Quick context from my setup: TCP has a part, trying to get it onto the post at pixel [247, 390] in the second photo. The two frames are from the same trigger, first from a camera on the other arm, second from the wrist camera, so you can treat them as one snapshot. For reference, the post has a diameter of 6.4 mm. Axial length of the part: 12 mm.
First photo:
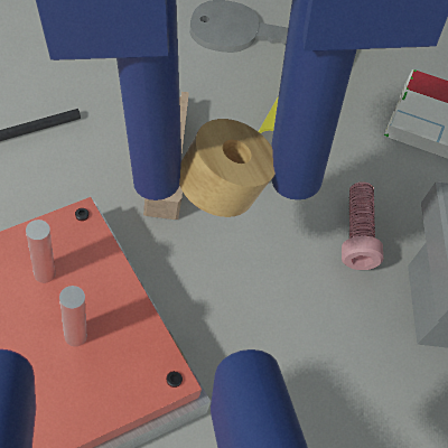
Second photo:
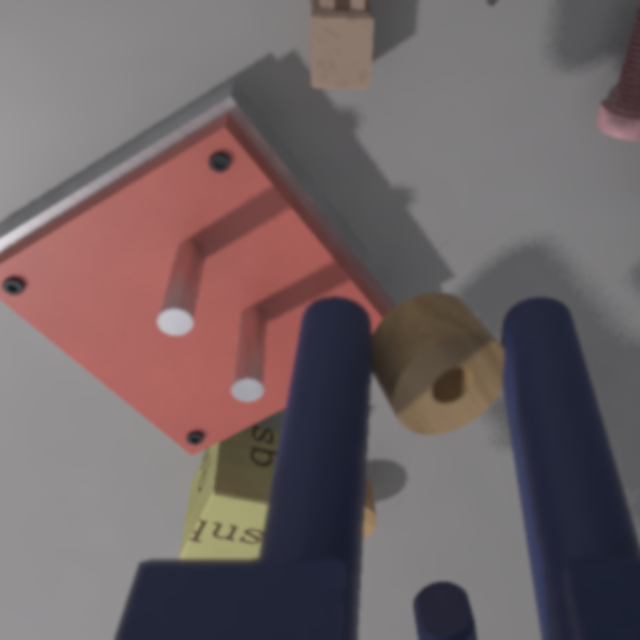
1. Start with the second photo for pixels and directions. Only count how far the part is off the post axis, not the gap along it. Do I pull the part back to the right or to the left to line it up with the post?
left
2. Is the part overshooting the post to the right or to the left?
right
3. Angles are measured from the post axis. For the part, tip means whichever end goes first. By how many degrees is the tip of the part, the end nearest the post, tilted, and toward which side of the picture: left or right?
15.1° to the left
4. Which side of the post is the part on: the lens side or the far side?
the lens side
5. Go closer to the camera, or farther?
Farther.
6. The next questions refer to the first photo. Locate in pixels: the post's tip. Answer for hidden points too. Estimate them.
(72, 297)
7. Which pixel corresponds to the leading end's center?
(215, 184)
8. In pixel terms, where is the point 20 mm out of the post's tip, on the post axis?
(68, 255)
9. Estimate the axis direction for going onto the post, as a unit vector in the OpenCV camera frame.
[0.01, 0.50, 0.86]
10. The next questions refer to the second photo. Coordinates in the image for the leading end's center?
(422, 340)
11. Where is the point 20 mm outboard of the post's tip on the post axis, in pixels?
(240, 470)
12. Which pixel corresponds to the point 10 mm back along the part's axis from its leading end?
(446, 377)
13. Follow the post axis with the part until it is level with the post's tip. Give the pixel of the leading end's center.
(409, 281)
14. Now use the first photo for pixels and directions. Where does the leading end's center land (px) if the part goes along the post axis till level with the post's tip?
(206, 223)
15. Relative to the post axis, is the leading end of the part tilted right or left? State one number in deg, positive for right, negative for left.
-15.1
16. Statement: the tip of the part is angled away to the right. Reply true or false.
false
